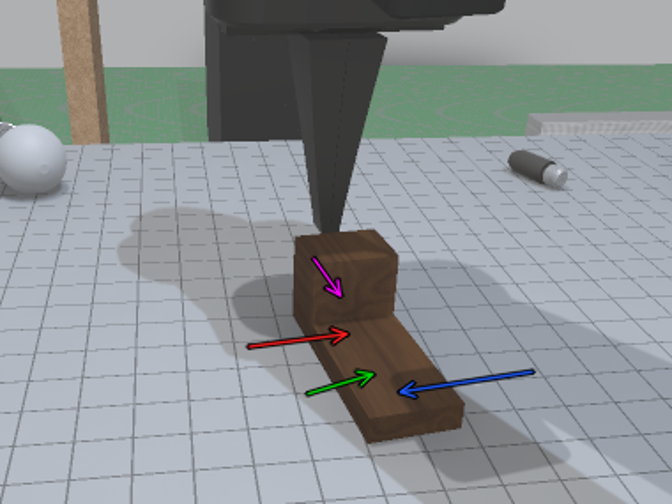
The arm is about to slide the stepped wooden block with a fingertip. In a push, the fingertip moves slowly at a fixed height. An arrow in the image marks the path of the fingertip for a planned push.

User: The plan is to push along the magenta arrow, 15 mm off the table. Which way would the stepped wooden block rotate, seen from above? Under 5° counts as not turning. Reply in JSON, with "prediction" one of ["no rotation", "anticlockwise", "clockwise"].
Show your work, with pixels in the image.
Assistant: The push goes from (313, 258) to (340, 295).
In the image, it goes mostly down.
The center of mass is at (358, 319).
The push's line passes through the center of mass.
Pushing down, through the center of mass, slides it with almost no turn.
Answer: {"prediction": "no rotation"}
